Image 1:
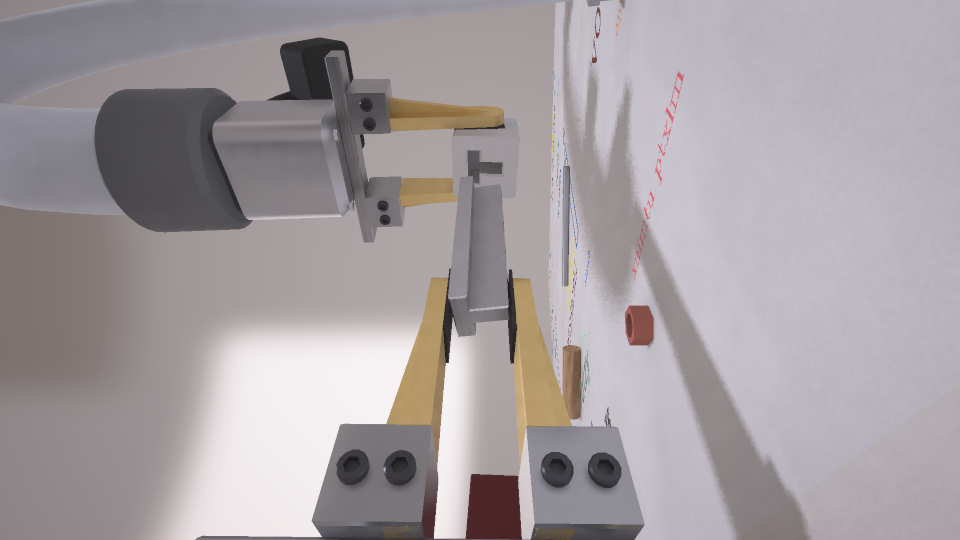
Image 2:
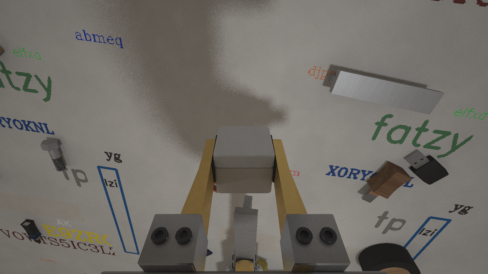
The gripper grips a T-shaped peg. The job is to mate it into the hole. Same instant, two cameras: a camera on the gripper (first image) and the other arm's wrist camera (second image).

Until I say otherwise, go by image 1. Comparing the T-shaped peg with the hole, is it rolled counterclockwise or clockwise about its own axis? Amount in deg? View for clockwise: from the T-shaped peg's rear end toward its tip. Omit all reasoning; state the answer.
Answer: 8.4° counterclockwise
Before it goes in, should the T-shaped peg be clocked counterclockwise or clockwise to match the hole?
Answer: clockwise
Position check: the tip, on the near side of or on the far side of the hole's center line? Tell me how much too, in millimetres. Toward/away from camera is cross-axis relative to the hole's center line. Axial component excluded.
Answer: 2.1 mm to the near side
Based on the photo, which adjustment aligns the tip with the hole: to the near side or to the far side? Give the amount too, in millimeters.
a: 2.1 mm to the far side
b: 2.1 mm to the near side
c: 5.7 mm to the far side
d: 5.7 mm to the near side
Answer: a
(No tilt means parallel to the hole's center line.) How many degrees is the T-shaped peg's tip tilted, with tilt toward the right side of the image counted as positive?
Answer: -3.1°
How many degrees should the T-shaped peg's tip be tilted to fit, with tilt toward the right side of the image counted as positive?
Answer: 3.1°
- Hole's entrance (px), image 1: (484, 168)
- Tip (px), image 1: (482, 191)
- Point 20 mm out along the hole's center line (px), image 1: (482, 189)
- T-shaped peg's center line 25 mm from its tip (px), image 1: (481, 225)
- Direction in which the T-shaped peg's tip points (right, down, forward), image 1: [0.01, -0.63, 0.78]
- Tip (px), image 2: (247, 204)
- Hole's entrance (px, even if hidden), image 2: (243, 174)
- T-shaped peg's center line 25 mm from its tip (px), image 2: (246, 225)
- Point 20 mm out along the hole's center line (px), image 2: (243, 197)
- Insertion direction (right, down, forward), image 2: [0.00, -0.86, -0.52]
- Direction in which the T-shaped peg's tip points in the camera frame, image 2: [0.00, -0.83, -0.56]
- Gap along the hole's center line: 26.3 mm
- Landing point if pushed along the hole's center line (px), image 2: (247, 174)
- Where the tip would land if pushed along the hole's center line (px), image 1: (485, 164)
